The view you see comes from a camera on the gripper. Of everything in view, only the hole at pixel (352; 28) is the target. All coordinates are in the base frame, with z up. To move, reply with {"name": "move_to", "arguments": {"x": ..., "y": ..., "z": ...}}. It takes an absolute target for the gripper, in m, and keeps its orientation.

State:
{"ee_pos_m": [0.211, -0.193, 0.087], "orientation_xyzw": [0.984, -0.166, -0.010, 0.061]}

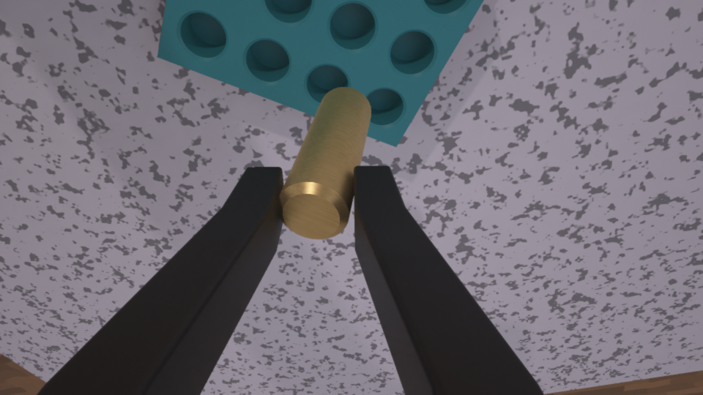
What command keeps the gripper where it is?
{"name": "move_to", "arguments": {"x": 0.211, "y": -0.193, "z": 0.087}}
